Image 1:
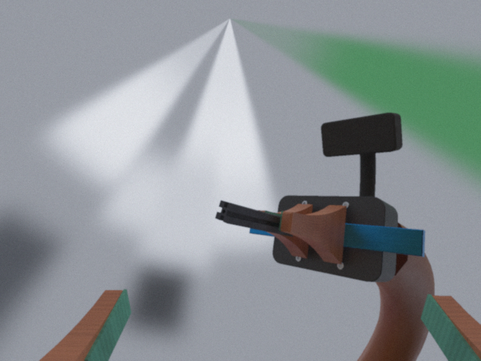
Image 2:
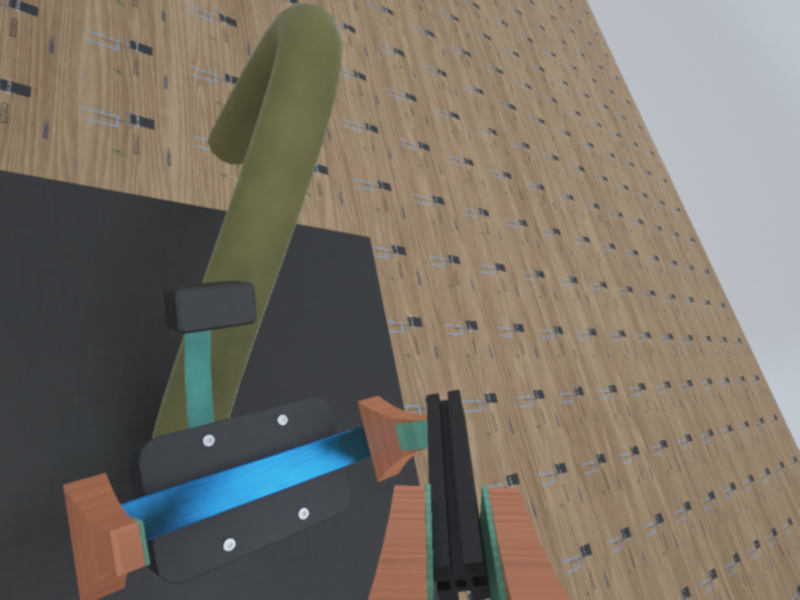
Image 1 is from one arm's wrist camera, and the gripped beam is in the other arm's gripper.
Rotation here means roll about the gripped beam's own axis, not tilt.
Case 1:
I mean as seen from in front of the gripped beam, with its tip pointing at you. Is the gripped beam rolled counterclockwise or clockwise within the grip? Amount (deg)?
Clockwise, 12°

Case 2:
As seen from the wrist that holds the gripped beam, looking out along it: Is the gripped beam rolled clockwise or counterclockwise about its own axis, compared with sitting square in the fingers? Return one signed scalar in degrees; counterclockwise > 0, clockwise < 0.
12

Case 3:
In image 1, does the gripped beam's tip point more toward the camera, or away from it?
Toward

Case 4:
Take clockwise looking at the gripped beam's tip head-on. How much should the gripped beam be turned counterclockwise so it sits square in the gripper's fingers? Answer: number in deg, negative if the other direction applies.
12
